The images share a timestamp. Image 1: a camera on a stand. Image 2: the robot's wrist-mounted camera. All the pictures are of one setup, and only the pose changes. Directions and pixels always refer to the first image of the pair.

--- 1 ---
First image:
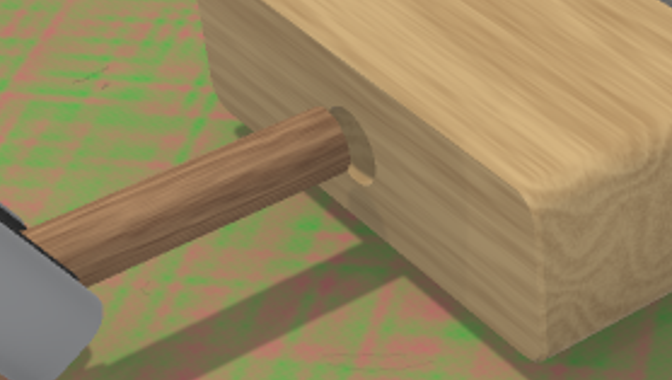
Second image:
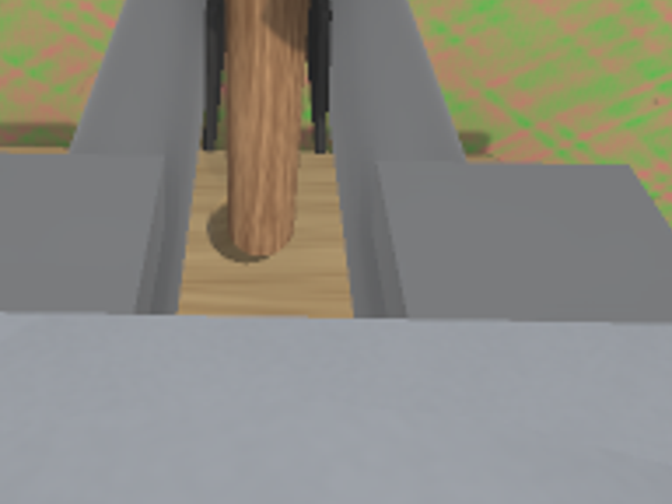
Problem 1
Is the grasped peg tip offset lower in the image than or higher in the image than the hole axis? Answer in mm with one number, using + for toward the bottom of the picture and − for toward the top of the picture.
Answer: -2.8
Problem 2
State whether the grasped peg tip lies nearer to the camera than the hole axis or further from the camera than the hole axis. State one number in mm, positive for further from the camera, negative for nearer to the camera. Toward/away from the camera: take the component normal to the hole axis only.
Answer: 1.7
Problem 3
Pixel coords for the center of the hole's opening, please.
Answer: [351, 145]
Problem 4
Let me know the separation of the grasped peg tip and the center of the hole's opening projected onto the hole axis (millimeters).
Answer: 2.9 mm

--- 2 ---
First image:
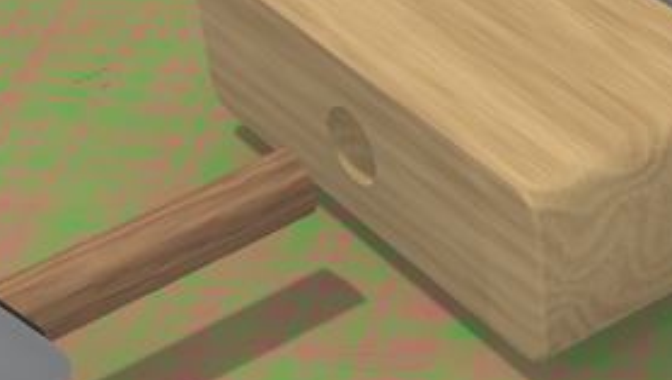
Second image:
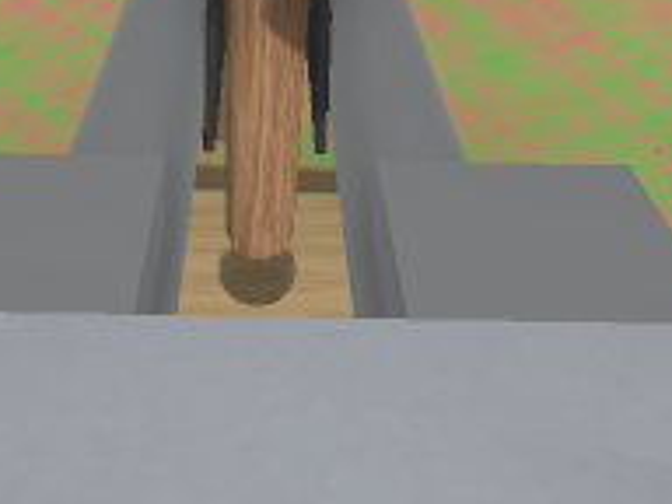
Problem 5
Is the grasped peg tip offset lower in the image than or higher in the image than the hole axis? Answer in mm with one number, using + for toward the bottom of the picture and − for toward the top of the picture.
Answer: 1.9
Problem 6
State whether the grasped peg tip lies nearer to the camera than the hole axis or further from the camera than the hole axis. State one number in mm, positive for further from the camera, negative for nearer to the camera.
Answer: 1.5
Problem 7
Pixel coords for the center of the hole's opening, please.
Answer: [351, 145]
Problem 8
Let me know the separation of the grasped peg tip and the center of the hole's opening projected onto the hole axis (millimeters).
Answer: 13.1 mm

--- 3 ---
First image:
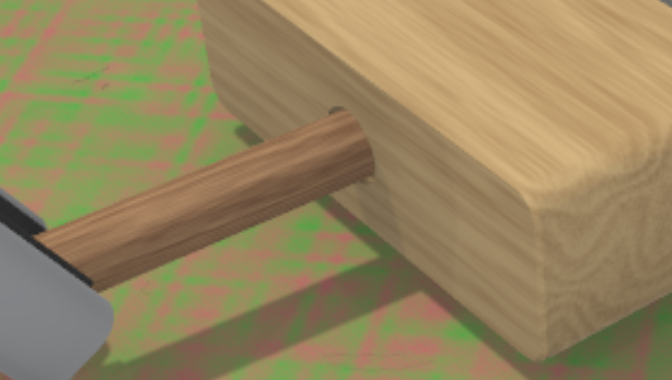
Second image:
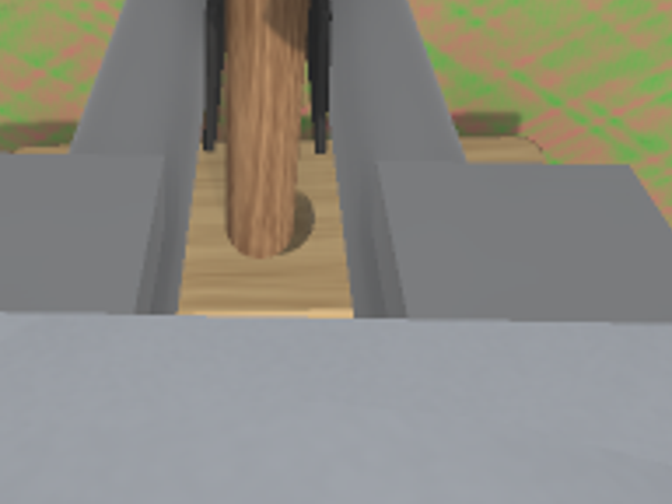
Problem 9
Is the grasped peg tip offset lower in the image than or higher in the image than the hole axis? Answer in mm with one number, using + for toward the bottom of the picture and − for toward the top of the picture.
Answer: -0.1
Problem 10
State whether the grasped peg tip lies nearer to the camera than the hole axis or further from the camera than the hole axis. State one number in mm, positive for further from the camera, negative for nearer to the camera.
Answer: -4.0
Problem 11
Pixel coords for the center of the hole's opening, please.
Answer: [351, 145]
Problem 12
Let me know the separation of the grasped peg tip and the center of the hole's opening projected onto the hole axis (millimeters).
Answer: 0.7 mm

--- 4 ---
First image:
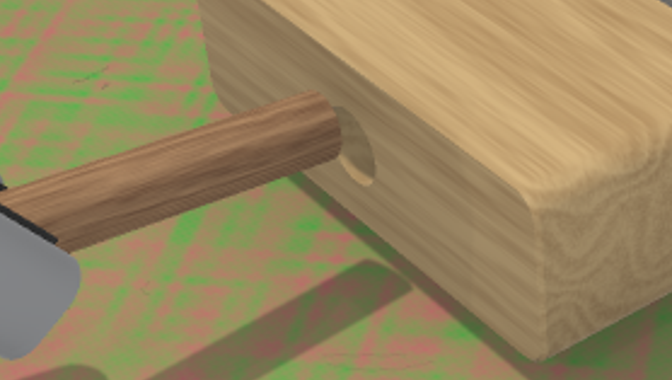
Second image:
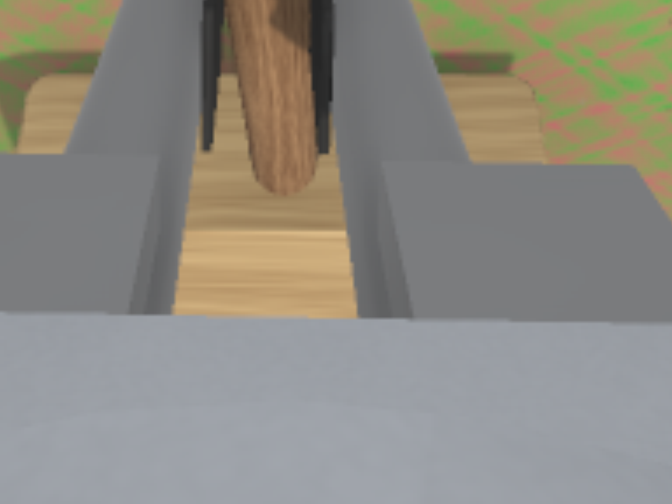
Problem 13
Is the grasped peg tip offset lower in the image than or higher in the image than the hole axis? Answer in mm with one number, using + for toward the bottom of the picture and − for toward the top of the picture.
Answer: -6.1
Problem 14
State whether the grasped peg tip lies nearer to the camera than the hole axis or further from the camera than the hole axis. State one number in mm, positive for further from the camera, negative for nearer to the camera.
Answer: -4.7
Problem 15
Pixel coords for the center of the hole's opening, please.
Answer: [351, 145]
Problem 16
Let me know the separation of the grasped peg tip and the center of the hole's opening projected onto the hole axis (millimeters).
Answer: 6.2 mm

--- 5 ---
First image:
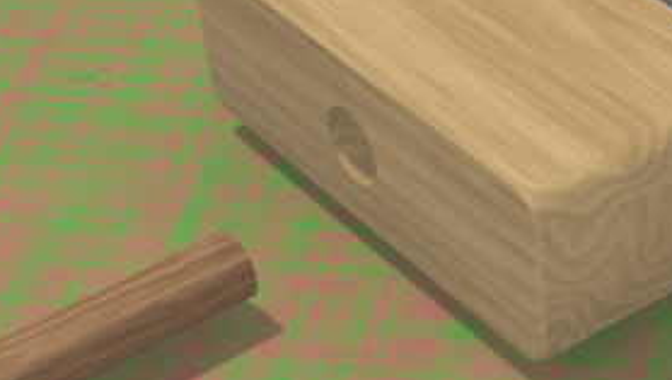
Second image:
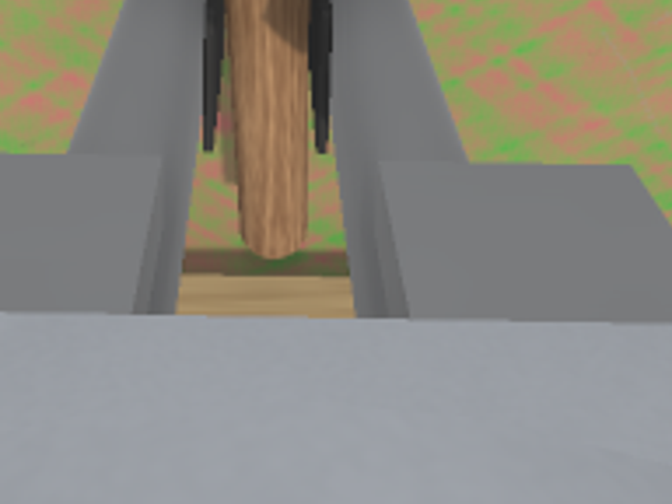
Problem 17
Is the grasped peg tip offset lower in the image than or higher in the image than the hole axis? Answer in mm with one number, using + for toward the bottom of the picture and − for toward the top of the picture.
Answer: 11.6
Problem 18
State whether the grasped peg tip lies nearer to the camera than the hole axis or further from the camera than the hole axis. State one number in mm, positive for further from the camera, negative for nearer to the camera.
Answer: 8.2
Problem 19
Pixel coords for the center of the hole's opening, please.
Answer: [351, 145]
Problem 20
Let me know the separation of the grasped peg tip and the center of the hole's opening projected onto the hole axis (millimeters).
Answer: 29.2 mm
